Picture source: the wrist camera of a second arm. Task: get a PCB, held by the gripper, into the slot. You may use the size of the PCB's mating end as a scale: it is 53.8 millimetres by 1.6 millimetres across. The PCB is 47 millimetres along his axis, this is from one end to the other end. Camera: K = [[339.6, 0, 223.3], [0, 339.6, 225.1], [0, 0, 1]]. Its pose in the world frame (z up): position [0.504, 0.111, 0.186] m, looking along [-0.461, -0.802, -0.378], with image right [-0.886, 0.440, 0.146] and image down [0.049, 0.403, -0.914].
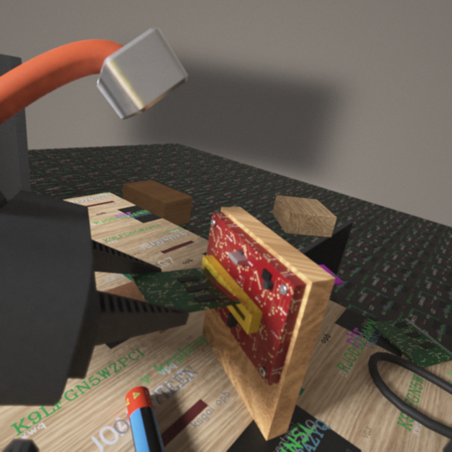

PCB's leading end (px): x=218, y=283
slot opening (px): x=222, y=290
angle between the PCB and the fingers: 17°
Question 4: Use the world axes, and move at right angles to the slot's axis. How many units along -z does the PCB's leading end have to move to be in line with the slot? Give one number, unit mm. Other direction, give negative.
+4.0
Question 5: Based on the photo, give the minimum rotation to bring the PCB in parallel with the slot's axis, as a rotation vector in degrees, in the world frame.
[0, 0, 0]
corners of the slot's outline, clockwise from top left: x=204, y=265, x=245, y=316, x=244, y=321, x=204, y=269
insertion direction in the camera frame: [0.89, -0.05, 0.46]
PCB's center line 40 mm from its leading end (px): x=154, y=292
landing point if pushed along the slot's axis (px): x=221, y=283
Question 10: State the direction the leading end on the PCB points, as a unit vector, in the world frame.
[-1.00, 0.00, 0.00]
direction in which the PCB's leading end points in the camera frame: [0.89, -0.05, 0.46]
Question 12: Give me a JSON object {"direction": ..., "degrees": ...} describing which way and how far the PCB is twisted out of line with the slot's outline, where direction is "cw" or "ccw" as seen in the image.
{"direction": "ccw", "degrees": 10}
